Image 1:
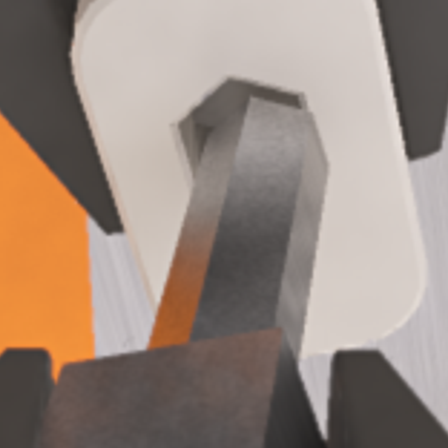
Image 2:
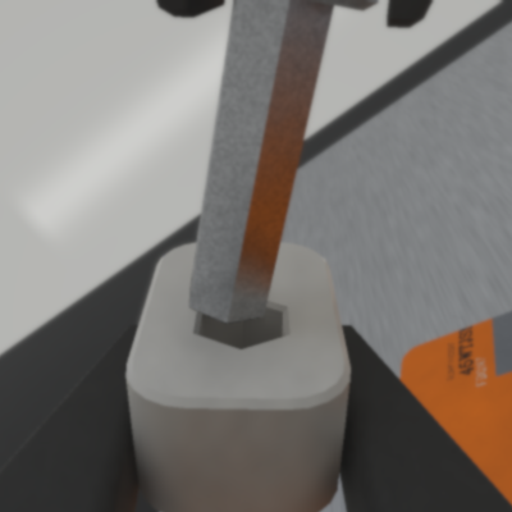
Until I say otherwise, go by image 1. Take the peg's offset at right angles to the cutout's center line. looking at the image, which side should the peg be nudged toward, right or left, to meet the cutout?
left
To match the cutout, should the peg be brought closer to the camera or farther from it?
Farther
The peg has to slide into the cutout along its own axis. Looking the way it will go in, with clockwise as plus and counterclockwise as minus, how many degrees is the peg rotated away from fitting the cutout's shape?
-3.9°
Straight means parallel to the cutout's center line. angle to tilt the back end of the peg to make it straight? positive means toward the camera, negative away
+1.9°
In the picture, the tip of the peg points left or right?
right
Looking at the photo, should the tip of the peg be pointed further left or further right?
It should be pointed further left.
